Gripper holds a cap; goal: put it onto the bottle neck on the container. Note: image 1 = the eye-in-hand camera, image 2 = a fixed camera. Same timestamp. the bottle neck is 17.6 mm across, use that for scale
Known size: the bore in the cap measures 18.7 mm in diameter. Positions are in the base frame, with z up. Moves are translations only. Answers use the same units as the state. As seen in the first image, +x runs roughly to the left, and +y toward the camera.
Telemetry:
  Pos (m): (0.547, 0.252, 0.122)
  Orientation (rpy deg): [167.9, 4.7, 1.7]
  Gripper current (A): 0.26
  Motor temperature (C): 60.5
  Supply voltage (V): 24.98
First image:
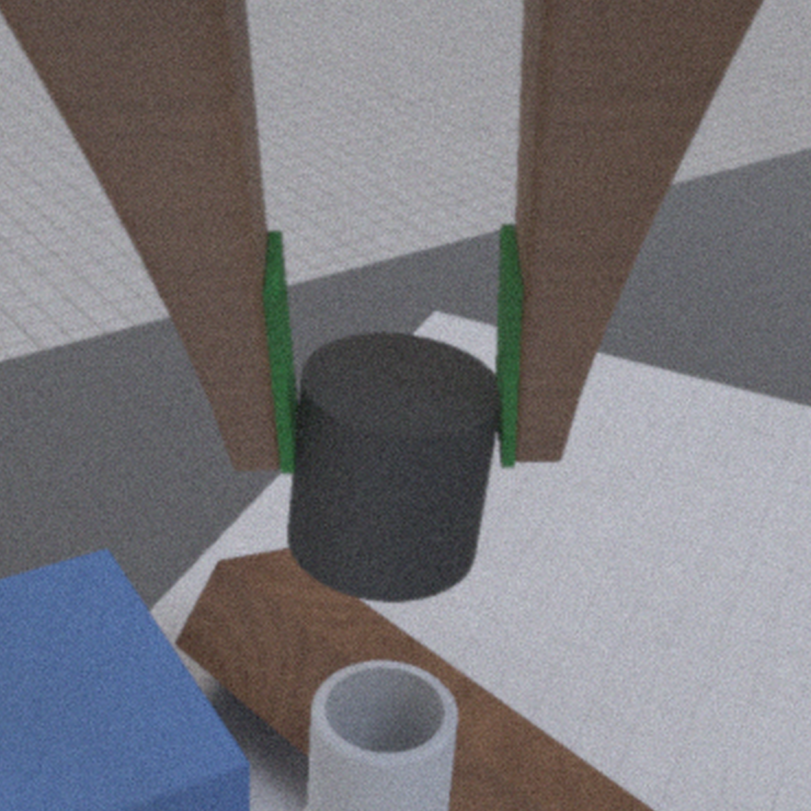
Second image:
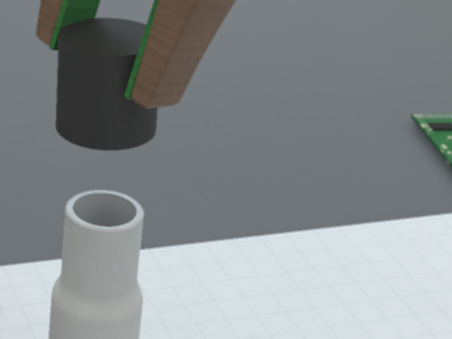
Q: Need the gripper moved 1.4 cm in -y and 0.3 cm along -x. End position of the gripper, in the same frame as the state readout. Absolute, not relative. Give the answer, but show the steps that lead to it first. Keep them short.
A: Now at (0.547, 0.252, 0.122)
Move by (-0.003, -0.014, 0.000)
x: 0.547 - 0.003 = 0.544
y: 0.252 - 0.014 = 0.238
z: 0.122 + 0.000 = 0.122
Answer: (0.544, 0.238, 0.122)
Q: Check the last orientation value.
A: [167.9, 4.7, 1.7]
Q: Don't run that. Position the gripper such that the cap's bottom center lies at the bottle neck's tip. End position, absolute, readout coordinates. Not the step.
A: (0.545, 0.255, 0.100)
